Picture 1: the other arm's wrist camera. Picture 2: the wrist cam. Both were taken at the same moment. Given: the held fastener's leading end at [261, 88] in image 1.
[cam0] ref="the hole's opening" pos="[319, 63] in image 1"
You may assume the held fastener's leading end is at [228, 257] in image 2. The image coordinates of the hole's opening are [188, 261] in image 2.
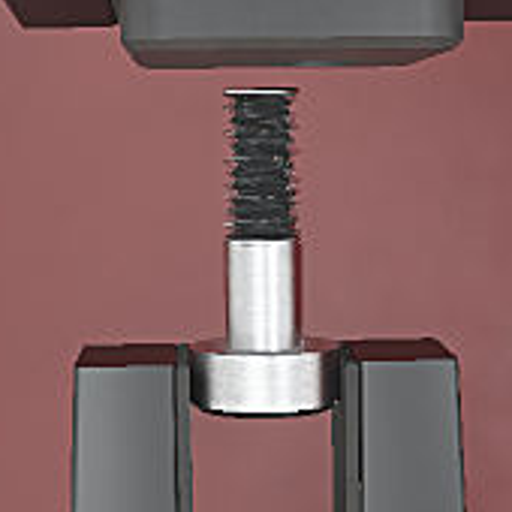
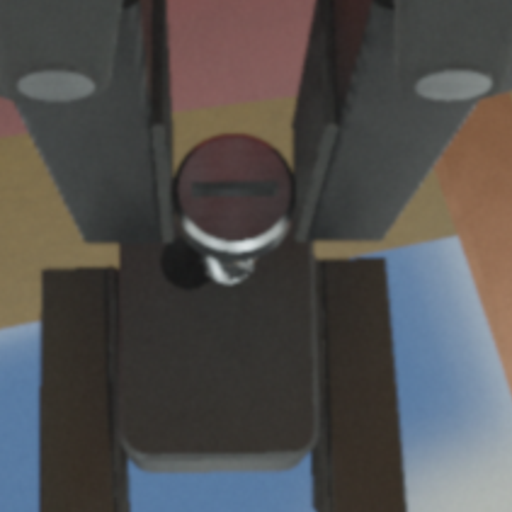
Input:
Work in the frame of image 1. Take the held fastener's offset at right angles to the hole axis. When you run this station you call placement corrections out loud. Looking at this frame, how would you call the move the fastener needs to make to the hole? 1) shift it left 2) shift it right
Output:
2
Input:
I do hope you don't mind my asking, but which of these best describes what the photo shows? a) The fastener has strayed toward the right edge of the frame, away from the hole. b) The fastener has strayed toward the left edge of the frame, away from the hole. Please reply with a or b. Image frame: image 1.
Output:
b
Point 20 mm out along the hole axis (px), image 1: [321, 331]
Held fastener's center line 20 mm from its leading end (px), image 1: [264, 355]
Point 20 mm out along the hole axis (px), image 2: [187, 210]
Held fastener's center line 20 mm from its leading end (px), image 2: [233, 201]
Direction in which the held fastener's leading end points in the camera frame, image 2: [-0.03, 0.18, 0.98]
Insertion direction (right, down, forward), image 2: [-0.04, 0.17, 0.98]
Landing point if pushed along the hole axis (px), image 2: [228, 261]
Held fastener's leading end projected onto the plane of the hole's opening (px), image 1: [260, 64]
